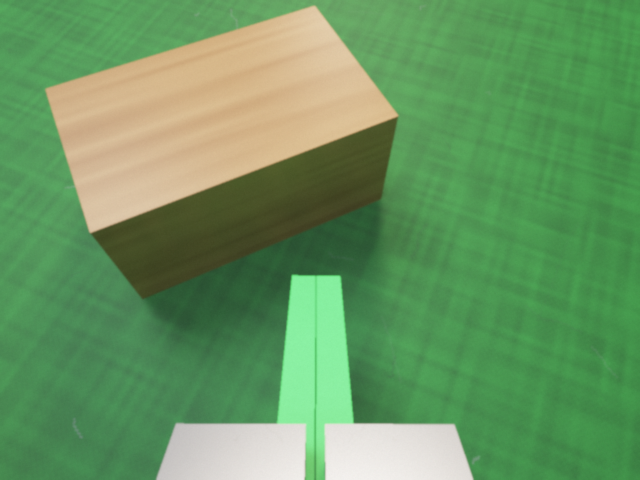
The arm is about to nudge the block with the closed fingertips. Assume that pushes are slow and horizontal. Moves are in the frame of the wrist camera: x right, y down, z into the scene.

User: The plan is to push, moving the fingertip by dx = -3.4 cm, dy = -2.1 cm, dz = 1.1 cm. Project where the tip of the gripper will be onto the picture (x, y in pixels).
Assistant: (174, 221)

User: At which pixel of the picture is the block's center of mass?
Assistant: (230, 149)

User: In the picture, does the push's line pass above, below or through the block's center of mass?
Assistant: Below it

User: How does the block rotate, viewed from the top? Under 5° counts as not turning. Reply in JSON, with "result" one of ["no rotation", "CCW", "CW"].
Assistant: {"result": "CW"}

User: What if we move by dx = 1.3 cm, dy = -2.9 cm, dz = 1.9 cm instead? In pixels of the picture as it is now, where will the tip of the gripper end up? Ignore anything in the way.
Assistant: (368, 191)

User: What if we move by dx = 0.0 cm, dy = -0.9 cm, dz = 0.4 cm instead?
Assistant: (316, 274)
